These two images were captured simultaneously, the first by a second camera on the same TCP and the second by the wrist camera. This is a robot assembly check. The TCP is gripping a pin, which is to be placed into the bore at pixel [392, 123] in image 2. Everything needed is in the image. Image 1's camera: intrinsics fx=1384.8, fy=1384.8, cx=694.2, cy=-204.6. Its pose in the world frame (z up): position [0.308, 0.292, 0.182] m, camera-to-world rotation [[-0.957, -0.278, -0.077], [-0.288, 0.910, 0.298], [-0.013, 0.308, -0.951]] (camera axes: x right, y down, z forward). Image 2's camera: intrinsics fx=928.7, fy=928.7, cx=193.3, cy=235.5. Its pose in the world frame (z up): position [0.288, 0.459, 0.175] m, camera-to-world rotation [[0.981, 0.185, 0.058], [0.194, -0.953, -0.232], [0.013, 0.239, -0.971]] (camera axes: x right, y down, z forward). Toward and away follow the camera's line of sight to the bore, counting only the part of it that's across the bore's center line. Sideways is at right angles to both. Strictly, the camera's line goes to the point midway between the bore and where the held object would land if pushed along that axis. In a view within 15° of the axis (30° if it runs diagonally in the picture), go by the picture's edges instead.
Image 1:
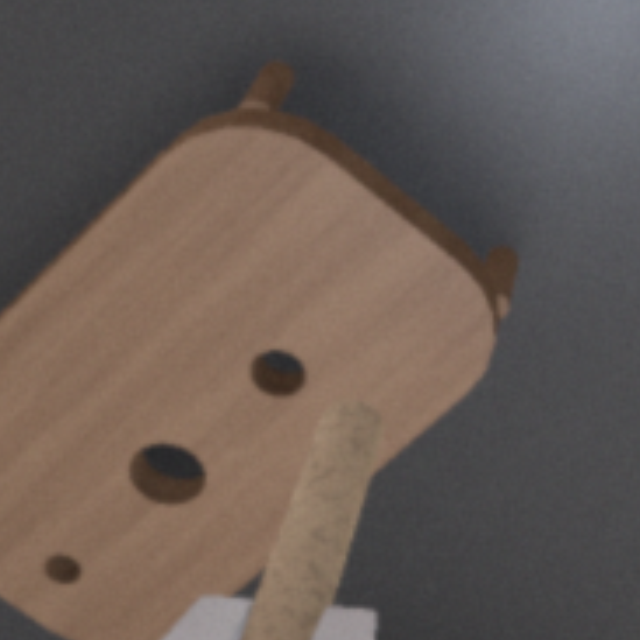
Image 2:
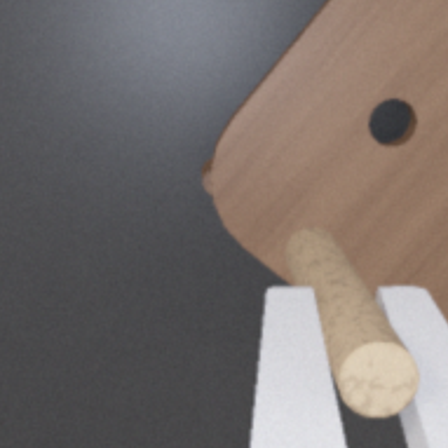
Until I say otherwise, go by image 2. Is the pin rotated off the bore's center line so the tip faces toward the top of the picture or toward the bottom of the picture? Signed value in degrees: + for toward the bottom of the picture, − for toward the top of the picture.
0
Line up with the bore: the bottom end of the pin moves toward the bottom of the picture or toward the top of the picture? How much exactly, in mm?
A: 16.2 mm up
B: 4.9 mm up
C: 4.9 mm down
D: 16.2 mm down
A
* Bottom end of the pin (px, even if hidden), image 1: [353, 423]
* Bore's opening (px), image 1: [278, 373]
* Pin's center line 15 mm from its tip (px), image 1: [321, 519]
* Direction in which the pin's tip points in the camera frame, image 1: [0.01, -0.31, 0.95]
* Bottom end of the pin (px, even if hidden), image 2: [311, 252]
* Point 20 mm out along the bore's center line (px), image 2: [422, 139]
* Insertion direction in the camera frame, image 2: [-0.01, -0.24, 0.97]
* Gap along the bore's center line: 25.5 mm
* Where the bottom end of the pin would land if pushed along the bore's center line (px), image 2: [291, 215]
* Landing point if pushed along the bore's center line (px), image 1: [397, 291]
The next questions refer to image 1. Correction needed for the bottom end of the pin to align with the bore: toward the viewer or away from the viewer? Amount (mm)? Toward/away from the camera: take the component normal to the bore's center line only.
20.3 mm away
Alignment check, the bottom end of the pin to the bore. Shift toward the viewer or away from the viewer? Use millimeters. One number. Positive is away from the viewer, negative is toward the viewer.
20.3
